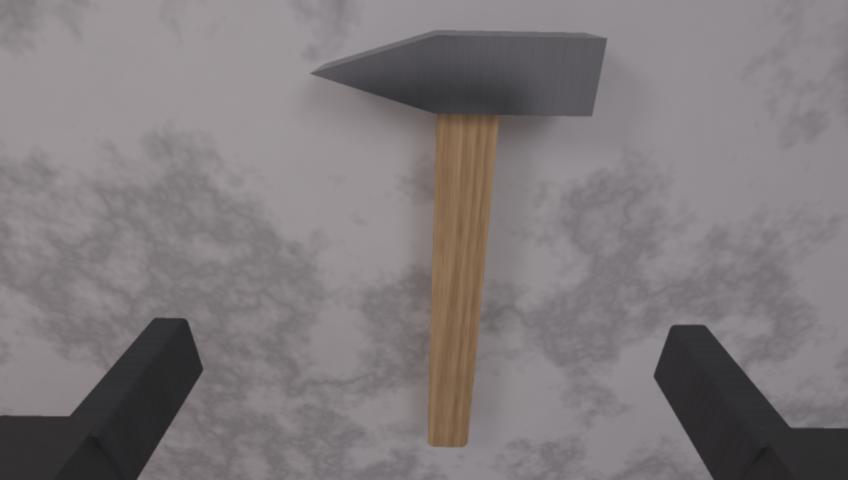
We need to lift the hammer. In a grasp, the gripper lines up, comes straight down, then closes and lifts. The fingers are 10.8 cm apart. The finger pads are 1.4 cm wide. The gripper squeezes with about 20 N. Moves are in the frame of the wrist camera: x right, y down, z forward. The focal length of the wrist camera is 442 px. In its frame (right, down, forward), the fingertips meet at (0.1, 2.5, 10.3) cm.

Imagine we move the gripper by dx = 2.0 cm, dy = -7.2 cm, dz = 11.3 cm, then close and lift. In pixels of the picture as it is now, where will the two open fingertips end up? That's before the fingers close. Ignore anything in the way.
(356, 142) and (576, 144)

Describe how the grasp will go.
It's held firmly, and lifts cleanly.
